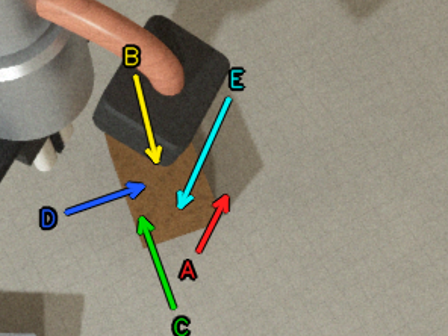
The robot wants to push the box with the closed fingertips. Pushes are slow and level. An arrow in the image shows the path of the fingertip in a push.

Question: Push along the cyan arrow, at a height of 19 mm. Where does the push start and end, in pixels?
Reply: From (228, 99) to (180, 206)

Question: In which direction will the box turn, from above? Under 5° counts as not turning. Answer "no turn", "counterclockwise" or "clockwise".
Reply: clockwise
